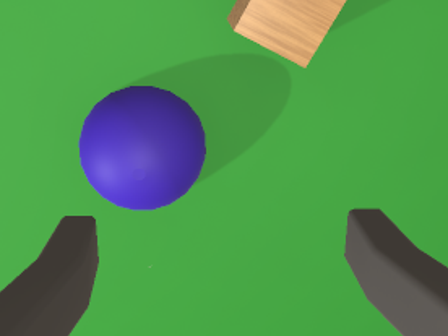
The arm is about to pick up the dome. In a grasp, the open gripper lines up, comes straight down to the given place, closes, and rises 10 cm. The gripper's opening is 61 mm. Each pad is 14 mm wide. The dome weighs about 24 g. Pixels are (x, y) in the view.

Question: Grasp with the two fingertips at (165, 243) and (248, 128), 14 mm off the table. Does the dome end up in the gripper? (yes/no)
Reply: no
